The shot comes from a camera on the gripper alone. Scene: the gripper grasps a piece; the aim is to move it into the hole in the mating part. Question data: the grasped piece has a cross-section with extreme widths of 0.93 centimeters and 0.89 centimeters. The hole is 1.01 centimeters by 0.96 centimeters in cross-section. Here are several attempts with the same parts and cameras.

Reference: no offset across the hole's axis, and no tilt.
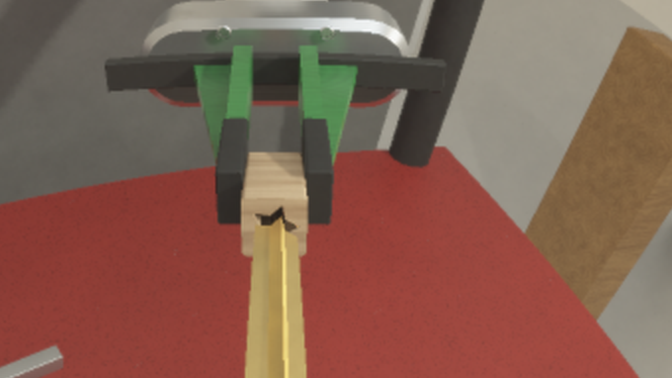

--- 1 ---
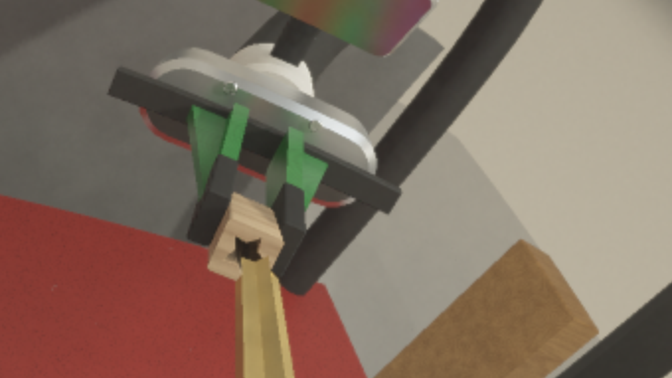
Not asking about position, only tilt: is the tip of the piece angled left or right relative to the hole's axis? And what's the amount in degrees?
Right, 1°
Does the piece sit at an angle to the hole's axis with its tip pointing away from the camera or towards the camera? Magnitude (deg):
Towards, 2°
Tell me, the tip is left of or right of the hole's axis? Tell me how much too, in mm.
Right, 2 mm
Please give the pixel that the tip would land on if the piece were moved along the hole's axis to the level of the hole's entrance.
(253, 254)

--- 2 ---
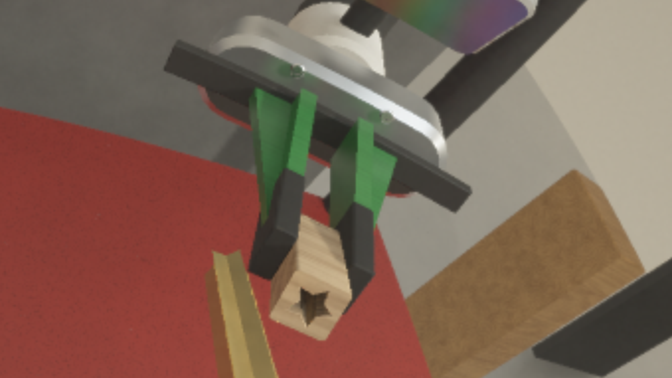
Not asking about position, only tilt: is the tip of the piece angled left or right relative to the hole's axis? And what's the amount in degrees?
Left, 8°
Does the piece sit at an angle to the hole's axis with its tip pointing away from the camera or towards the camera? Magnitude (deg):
Away, 5°
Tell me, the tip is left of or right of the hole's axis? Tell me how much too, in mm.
Left, 19 mm
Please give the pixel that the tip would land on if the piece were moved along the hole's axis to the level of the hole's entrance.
(226, 265)

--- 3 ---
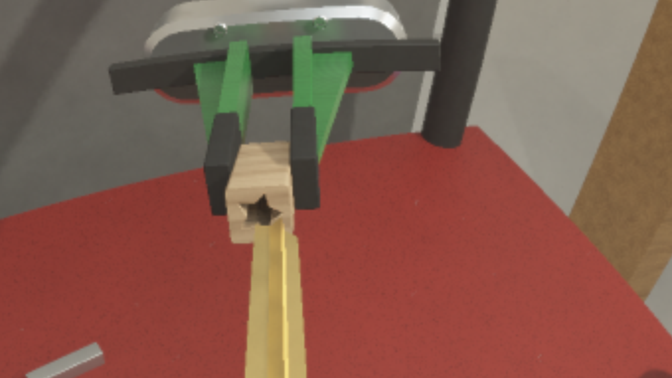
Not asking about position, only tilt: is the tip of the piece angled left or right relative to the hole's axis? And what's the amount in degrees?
Left, 2°
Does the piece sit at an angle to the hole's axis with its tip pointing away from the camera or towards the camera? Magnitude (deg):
Away, 1°
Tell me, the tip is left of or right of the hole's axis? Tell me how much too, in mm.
Right, 4 mm
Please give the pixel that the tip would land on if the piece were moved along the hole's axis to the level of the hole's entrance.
(276, 215)
